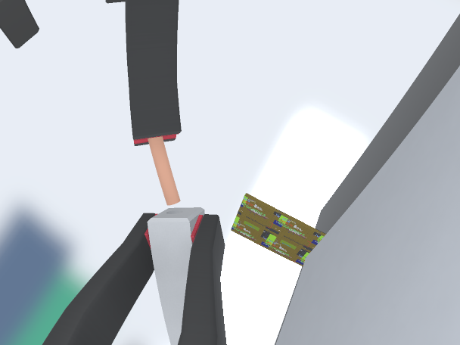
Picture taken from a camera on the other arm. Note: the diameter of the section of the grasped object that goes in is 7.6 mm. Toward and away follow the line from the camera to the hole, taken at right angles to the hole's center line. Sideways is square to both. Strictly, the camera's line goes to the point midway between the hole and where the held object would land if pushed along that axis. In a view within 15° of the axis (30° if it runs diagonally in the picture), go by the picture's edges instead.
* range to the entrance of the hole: 16.1 cm
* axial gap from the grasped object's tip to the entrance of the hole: 4.9 mm
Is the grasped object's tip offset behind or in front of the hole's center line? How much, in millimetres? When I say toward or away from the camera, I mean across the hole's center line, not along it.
Can't tell exactly from this view: somewhere between 3.0 mm in front and 8.0 mm behind. A closer look or another angle would help.
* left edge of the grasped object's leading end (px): (166, 204)
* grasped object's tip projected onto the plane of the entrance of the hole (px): (174, 211)
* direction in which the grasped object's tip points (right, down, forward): [0.20, 0.94, 0.28]
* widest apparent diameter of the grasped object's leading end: 14 px
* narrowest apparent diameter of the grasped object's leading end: 3 px
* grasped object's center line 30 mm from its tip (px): (157, 146)
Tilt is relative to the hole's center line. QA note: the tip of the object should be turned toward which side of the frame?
Left
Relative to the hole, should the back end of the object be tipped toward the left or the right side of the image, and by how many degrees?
Toward the right side, 12.6 degrees
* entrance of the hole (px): (174, 212)
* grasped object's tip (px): (173, 202)
